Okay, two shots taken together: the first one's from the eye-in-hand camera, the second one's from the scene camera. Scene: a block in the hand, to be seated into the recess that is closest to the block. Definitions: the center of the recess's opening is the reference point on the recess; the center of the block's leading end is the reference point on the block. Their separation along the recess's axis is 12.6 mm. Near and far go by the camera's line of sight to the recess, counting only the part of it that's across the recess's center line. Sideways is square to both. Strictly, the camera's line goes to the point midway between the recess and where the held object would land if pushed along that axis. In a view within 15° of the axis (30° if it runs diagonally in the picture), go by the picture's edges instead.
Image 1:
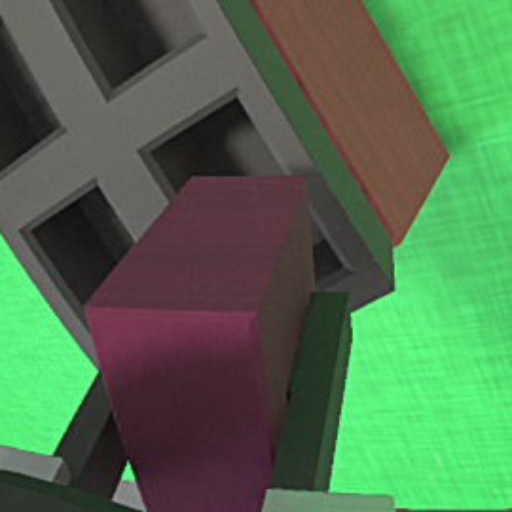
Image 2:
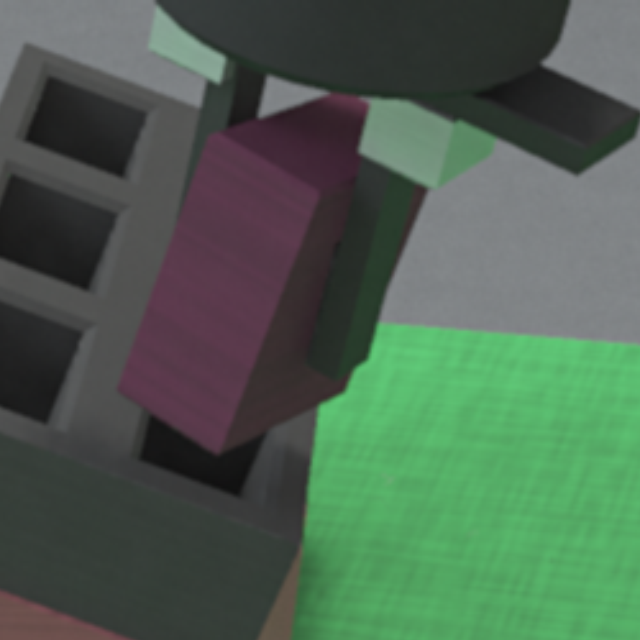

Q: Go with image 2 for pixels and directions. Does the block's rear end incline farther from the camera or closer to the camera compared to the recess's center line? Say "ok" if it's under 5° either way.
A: ok
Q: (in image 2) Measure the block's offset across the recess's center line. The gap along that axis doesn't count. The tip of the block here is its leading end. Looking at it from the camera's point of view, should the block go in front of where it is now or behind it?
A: behind
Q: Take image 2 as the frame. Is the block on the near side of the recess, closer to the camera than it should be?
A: Yes
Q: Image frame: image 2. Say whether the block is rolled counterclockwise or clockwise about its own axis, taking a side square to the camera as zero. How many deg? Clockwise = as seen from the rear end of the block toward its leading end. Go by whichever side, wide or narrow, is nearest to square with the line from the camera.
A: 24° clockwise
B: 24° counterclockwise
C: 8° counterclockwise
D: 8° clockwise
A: A
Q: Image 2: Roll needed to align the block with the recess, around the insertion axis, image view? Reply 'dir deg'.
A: ccw 28
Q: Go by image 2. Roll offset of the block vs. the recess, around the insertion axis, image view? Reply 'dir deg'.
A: cw 28
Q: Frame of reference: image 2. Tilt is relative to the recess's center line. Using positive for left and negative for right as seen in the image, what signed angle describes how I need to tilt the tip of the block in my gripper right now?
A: 2°
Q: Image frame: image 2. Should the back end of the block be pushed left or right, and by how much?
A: Right, 2°
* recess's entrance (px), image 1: (244, 213)
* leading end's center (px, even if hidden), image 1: (259, 274)
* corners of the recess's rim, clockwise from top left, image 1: (146, 153), (235, 97), (344, 270), (255, 316)
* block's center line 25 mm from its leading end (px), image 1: (236, 336)
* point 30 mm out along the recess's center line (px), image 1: (214, 264)
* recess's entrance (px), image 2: (214, 426)
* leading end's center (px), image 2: (231, 395)
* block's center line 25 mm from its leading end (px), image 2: (274, 283)
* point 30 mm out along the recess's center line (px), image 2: (271, 295)
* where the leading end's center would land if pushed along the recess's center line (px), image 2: (207, 450)
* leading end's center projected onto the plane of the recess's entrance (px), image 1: (268, 252)
